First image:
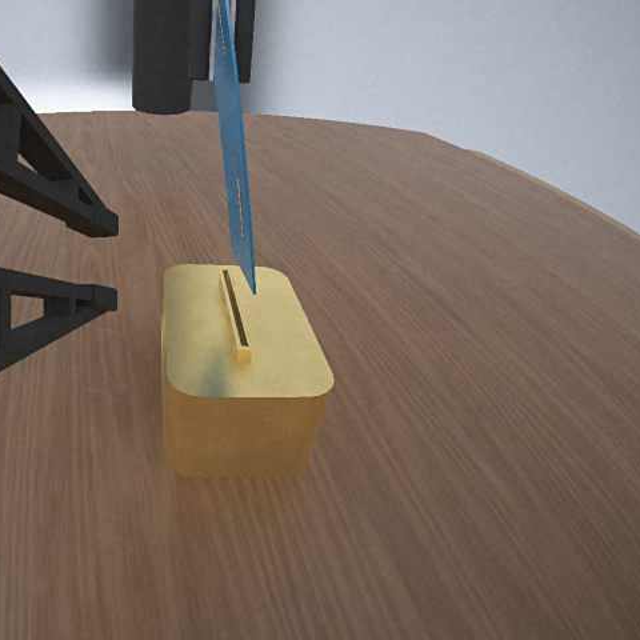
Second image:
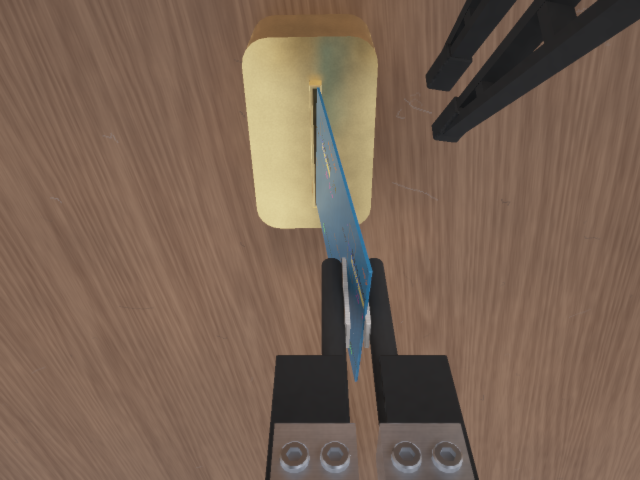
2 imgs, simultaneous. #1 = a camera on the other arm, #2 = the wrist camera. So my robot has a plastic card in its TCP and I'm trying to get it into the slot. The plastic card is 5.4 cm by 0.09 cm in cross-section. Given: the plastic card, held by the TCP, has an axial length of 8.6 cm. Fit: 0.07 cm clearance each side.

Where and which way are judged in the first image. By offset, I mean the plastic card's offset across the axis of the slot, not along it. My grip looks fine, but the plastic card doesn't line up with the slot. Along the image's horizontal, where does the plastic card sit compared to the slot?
To the right of it.

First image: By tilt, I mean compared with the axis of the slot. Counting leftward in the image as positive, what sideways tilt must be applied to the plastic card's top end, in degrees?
-10.3°

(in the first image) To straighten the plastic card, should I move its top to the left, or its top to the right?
Top to the right

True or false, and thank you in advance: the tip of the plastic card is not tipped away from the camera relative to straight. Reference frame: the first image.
True

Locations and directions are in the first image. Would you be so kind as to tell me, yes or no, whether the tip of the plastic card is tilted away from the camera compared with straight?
No

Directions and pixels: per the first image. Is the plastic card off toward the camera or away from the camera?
toward the camera

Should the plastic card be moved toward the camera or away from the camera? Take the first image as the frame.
away from the camera
